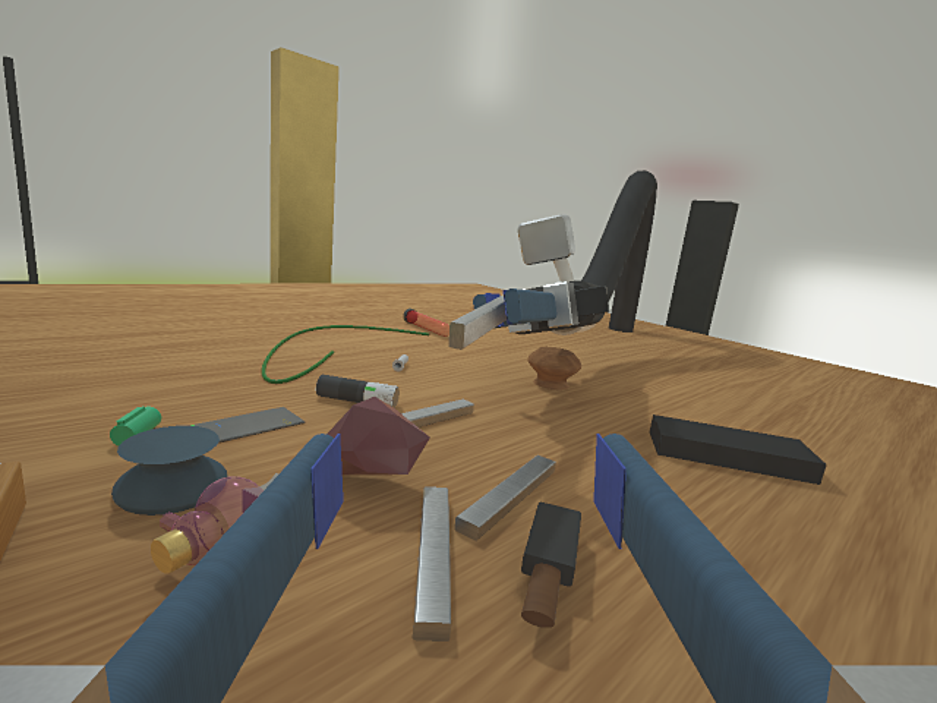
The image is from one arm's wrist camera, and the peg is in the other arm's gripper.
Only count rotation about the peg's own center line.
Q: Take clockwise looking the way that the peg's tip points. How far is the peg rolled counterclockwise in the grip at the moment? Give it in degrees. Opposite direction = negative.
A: 18
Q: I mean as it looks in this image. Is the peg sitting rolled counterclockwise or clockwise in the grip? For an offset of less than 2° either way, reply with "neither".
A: clockwise
